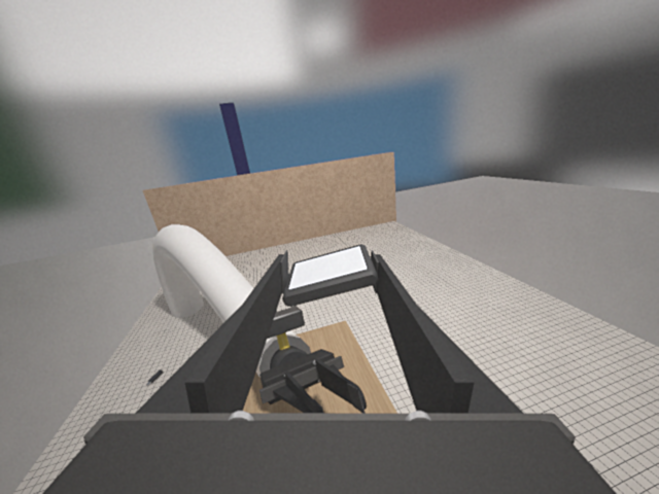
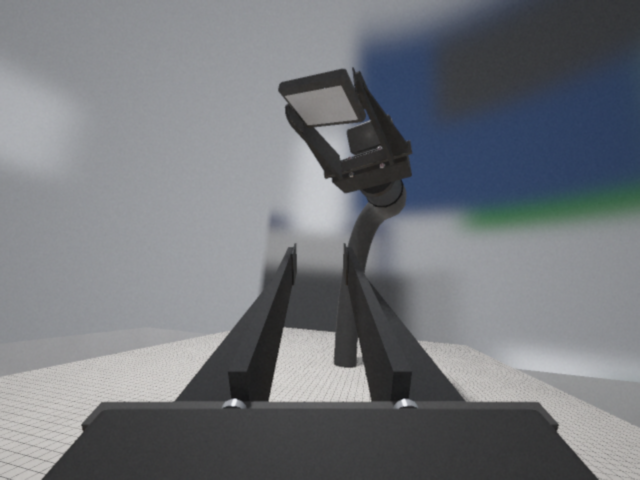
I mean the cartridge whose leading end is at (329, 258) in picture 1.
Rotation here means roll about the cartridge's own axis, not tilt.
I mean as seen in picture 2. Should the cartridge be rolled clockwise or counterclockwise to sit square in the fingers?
counterclockwise
